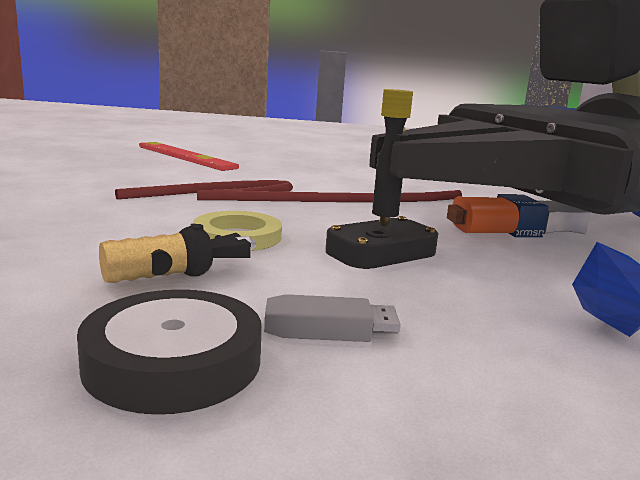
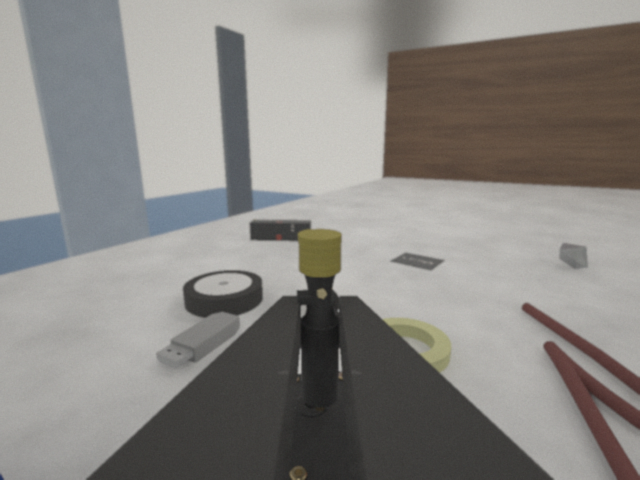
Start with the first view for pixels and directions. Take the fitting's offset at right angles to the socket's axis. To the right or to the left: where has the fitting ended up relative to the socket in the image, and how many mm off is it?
To the right, 2.3 mm
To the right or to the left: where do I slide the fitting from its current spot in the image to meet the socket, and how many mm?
To the left, 2.3 mm
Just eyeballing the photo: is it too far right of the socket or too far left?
It's too far right.
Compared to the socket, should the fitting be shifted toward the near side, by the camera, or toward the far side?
Toward the near side, 5.3 mm.
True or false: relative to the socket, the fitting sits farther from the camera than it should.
True
